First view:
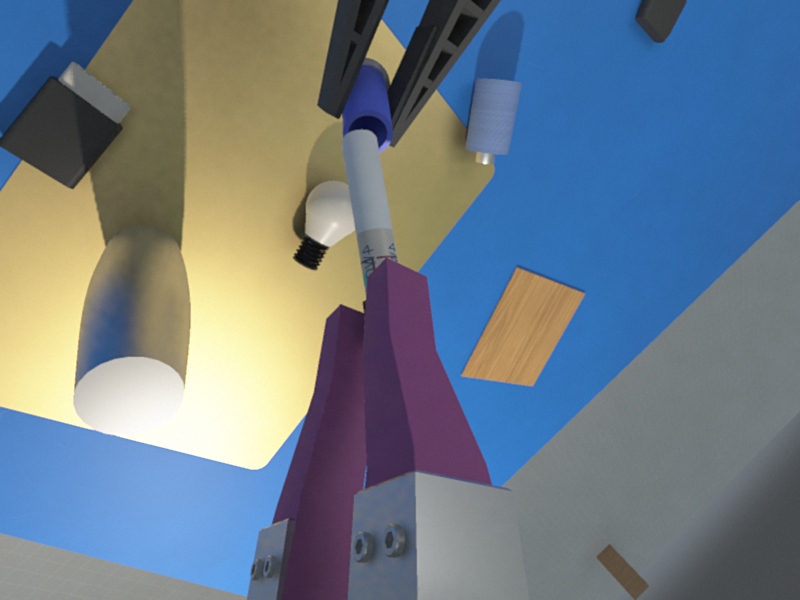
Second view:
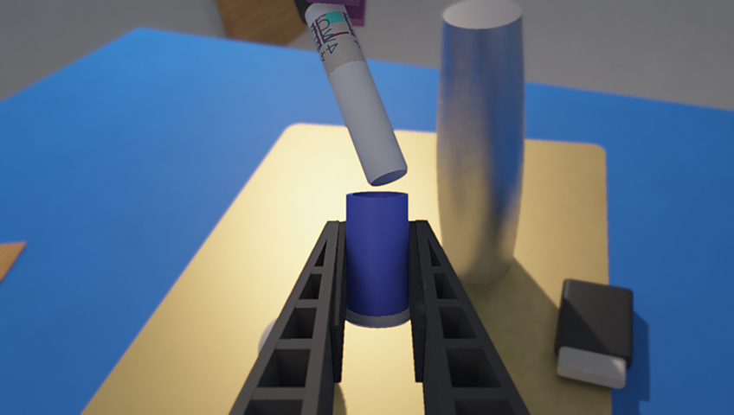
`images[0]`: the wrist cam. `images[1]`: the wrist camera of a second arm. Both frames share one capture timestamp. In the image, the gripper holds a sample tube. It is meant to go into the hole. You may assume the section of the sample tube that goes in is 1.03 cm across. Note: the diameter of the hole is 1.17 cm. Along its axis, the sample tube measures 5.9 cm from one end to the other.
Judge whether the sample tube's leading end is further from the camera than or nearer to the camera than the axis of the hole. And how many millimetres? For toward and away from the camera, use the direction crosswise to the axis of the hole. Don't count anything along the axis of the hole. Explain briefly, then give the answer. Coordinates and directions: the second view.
The second view: tip at [389, 178], hole at [377, 194]
The first view: tip at [358, 138], hole at [367, 133]
Let g be the gap along the axis, d the offset away from the second view's camera, and s the offset to the right in the second view
s ≈ 2.8 mm
In the second view it looks 3.6 mm out along the axis: 0.99 g + 0.12 d = 3.6
In the first view it looks 1.0 mm out along the axis: 0.53 g + 0.7 d - 0.48 s = 1.0
Solving: g = 3.6 mm, d = 0.7 mm
Final answer: further, 0.7 mm
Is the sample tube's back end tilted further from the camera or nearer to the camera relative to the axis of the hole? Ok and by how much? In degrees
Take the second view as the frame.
further, 22°
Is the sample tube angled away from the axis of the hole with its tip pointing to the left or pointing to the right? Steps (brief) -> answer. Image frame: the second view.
Tip at [389, 178]
30 mm back along its center line: [347, 69]
If it were straight, that would be at [388, 46]
The difference has a component of 42.9 px to the left
At about 4.21 px/mm, that's 42.9 / 4.21 = 10.2 mm
Its back end leans asin(10.2 / 30) = 20° that way, so its tip points to the right
Final answer: right
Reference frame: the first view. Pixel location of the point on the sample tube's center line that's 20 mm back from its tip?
[369, 203]
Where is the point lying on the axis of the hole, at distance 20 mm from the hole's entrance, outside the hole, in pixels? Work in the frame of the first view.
[371, 176]
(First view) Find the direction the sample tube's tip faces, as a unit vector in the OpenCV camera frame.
[-0.17, -0.98, 0.12]
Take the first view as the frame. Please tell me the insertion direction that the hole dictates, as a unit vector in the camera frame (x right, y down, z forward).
[-0.09, -0.80, 0.59]
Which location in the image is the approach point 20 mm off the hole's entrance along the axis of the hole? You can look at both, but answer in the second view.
[376, 107]
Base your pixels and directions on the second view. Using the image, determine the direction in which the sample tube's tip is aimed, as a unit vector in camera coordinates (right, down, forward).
[0.34, 0.91, -0.24]
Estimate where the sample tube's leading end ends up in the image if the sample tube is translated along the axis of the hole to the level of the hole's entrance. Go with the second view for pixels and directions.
[389, 193]
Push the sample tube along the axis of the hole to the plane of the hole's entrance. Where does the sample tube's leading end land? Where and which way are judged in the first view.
[358, 131]
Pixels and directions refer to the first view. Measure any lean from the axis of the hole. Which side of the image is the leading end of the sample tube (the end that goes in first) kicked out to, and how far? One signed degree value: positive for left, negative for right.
5°
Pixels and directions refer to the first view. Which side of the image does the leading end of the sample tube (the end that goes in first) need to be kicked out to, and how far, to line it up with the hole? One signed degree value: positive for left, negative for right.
-5°
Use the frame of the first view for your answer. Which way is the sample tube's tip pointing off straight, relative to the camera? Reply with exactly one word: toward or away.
toward
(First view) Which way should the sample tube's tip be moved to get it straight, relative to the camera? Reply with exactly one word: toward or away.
away
